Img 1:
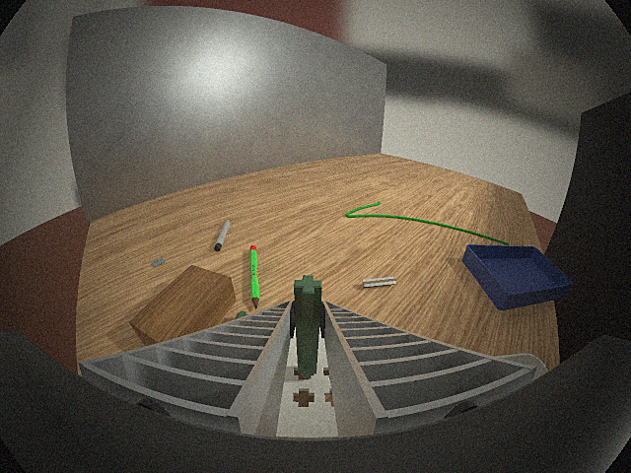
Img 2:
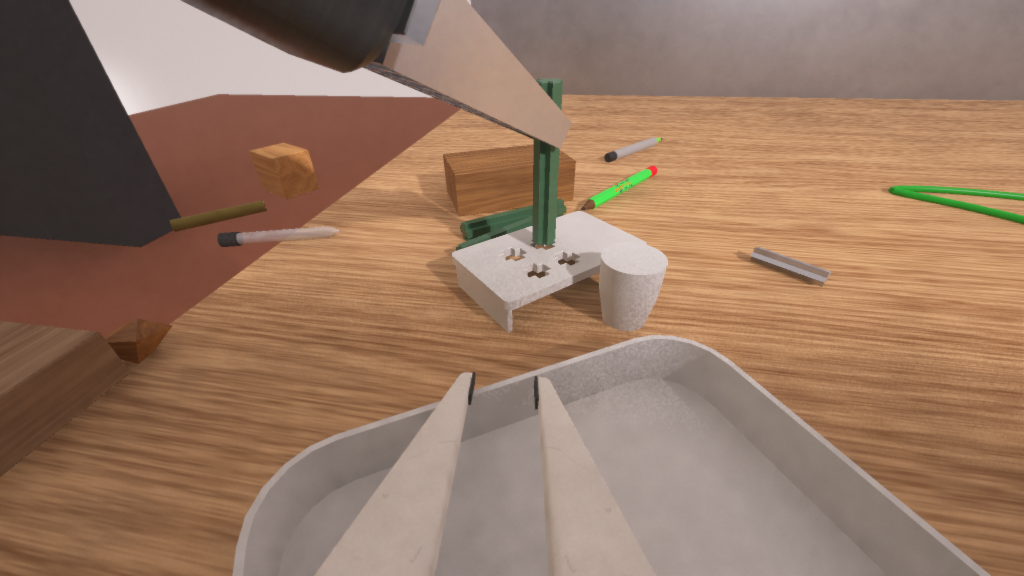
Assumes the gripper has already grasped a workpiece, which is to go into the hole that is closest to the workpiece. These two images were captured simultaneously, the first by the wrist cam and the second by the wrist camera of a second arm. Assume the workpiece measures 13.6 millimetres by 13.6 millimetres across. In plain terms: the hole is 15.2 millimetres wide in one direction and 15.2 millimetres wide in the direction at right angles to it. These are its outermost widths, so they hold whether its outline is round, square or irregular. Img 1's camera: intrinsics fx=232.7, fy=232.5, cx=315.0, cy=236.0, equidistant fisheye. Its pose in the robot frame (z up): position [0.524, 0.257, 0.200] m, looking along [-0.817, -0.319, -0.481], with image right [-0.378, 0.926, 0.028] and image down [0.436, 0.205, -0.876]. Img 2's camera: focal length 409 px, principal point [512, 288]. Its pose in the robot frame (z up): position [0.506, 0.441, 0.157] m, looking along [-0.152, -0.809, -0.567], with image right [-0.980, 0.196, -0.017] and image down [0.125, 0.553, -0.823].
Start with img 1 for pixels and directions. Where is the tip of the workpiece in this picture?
[307, 371]
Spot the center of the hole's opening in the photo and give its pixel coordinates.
[303, 371]
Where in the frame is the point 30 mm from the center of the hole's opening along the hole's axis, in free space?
[303, 351]
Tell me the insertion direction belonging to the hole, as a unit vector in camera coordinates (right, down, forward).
[-0.03, 0.88, 0.48]
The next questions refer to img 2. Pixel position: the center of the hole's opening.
[543, 243]
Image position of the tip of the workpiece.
[543, 241]
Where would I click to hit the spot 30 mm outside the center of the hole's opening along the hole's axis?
[544, 198]
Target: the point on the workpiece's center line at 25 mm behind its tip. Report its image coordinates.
[544, 203]
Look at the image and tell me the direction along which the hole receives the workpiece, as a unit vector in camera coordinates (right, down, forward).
[0.02, 0.82, 0.57]
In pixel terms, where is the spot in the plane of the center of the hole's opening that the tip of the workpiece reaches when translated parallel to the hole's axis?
[543, 245]
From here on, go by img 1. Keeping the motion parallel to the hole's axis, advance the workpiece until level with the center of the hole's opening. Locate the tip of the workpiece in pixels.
[307, 373]
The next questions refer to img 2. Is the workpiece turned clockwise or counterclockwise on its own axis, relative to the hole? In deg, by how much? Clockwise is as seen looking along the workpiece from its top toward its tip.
0°
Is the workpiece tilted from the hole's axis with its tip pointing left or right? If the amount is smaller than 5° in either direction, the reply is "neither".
neither
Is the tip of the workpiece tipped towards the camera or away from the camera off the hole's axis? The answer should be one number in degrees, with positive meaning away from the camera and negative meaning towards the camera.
0
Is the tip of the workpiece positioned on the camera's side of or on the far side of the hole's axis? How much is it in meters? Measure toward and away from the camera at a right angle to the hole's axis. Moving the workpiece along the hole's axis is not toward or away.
0.0032 m to the camera's side
